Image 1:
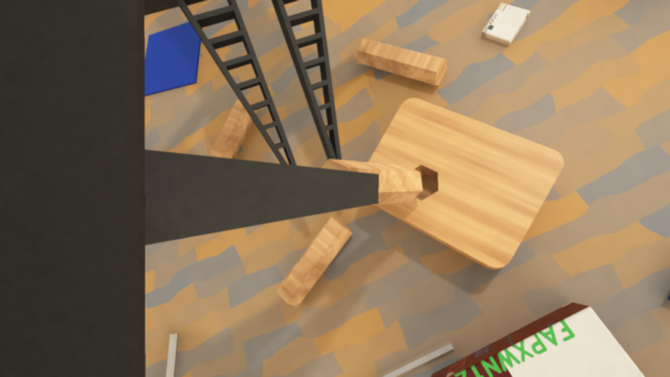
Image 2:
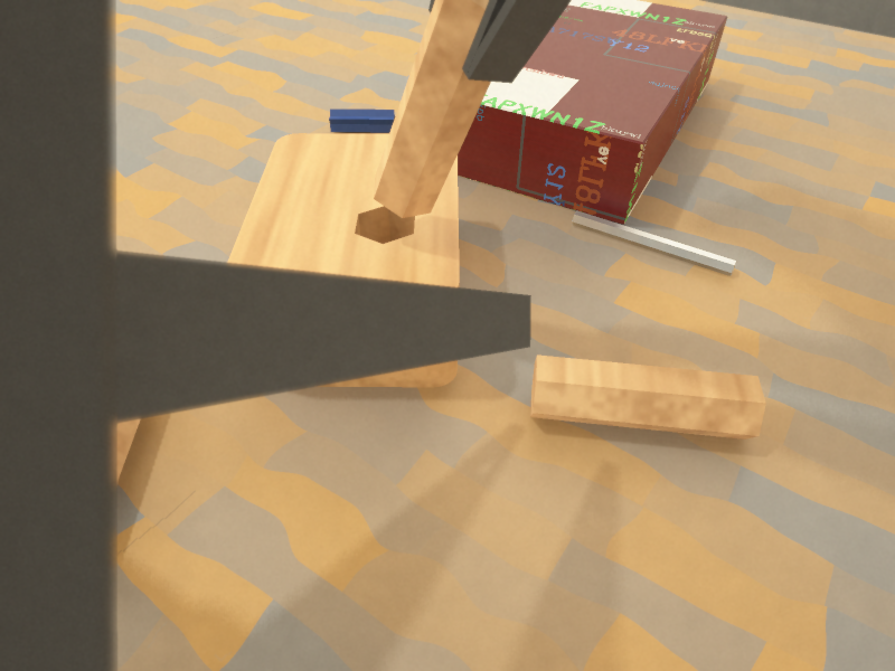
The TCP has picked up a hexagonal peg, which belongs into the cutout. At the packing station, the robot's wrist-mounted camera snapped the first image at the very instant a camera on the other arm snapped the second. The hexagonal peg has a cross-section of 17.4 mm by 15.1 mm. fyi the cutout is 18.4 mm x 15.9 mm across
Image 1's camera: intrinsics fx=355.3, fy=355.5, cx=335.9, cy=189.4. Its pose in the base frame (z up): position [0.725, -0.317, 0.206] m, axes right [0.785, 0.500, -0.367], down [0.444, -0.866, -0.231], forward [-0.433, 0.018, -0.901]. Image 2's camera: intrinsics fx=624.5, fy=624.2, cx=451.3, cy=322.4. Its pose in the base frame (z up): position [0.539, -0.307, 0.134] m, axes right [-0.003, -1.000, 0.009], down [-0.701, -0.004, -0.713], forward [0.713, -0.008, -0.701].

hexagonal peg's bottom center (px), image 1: [406, 183]
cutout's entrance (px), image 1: [421, 182]
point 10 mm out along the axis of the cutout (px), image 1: [418, 177]
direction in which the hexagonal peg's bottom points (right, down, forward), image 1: [0.62, -0.01, 0.78]
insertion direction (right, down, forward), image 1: [0.37, 0.23, 0.90]
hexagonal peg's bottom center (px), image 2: [402, 194]
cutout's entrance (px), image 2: [385, 223]
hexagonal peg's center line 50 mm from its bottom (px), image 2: [474, 14]
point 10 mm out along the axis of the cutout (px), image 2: [383, 192]
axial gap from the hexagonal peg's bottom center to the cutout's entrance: 11.2 mm
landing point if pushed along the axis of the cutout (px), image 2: [404, 229]
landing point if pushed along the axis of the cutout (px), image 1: [411, 189]
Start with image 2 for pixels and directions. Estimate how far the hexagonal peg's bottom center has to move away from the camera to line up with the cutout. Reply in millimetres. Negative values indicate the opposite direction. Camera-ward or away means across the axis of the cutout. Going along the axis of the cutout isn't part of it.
3.3
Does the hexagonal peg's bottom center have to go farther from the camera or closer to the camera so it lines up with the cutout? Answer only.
farther
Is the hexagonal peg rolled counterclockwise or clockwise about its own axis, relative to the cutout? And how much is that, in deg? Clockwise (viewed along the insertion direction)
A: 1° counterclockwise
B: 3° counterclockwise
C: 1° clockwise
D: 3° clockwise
B
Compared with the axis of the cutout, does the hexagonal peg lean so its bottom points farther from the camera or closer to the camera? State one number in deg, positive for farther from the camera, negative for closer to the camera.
11
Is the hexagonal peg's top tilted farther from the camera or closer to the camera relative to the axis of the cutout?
closer
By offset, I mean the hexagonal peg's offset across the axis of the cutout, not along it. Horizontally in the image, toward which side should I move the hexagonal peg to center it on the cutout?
The left.
